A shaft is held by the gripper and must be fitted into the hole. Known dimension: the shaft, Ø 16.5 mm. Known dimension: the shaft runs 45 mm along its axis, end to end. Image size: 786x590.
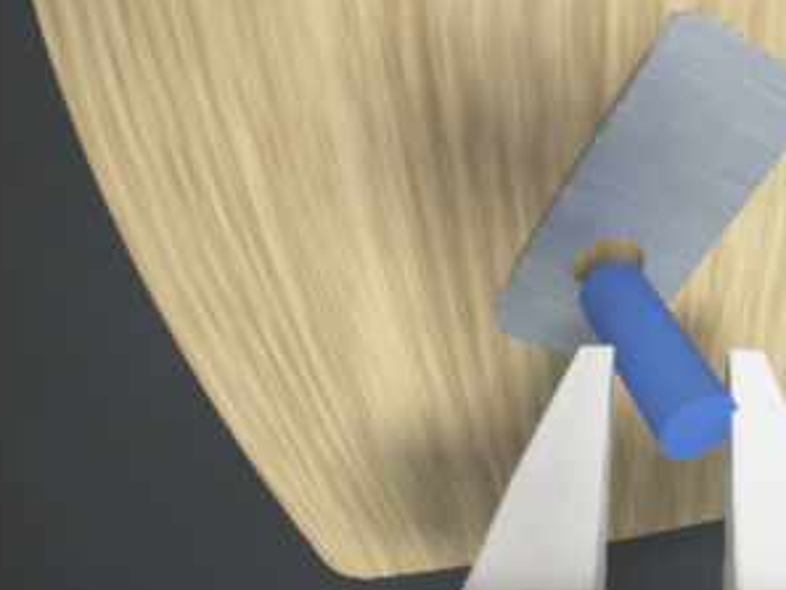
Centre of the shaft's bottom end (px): (612, 291)
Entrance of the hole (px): (608, 266)
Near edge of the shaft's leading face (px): (604, 264)
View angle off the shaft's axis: 41.9°
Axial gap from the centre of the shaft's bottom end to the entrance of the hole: 4.6 mm
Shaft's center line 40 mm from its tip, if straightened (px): (652, 424)
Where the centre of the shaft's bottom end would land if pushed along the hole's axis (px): (609, 279)

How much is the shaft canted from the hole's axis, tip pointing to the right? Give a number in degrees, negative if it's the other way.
-10.7

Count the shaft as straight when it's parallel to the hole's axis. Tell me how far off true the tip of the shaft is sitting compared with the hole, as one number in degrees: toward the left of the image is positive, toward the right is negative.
10.7°

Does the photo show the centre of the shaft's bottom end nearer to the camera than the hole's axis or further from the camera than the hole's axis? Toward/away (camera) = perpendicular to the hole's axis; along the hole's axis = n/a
Further

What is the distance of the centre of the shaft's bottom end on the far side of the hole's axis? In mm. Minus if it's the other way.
3.7
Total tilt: 10.7°
